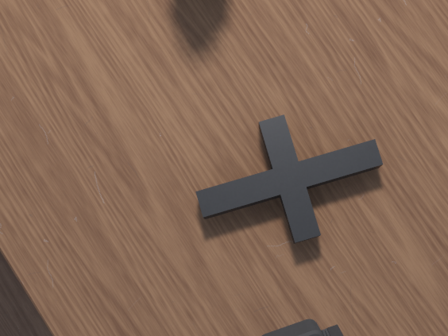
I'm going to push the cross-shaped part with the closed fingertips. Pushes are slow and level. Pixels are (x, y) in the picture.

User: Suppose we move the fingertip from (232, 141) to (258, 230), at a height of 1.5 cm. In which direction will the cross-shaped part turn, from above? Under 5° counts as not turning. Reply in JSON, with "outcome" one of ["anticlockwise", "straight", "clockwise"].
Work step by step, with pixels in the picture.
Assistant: In the picture, it goes mostly down.
The center of mass is at (288, 179).
The push's line passes left of the center of mass.
Pushing down, left of the center of mass, turns it counterclockwise.
Answer: {"outcome": "anticlockwise"}
